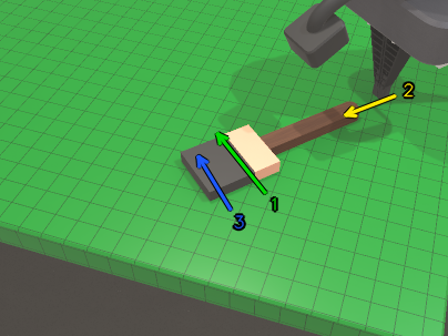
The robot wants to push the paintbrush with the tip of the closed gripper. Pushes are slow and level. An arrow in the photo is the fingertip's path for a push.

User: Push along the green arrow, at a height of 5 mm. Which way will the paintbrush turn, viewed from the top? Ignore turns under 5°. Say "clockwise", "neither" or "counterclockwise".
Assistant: clockwise

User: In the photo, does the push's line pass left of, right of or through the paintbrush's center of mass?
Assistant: Left of it

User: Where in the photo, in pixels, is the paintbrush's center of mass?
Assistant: [261, 148]
